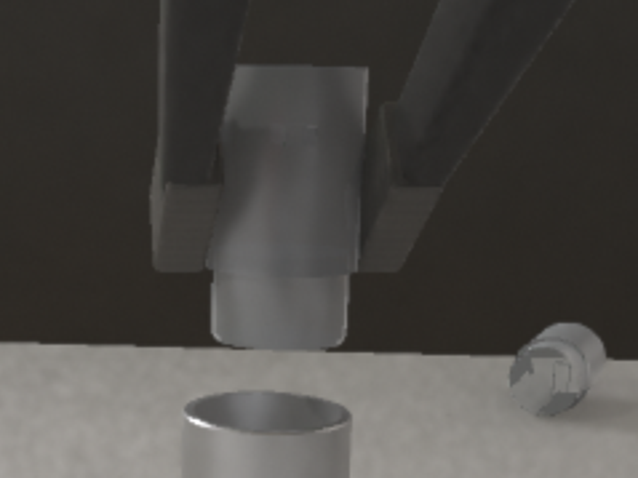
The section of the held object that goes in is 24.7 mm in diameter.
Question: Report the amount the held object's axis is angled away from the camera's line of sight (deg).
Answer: 79
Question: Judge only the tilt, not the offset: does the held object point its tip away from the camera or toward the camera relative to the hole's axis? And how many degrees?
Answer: 0 degrees
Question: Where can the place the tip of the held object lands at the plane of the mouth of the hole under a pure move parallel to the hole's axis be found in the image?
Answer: (275, 413)
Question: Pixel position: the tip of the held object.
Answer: (278, 338)
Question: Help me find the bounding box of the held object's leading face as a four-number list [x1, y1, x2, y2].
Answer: [215, 326, 342, 350]
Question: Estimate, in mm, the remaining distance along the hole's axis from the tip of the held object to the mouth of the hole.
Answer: 14.4 mm
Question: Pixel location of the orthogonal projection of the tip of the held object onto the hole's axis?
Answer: (269, 335)
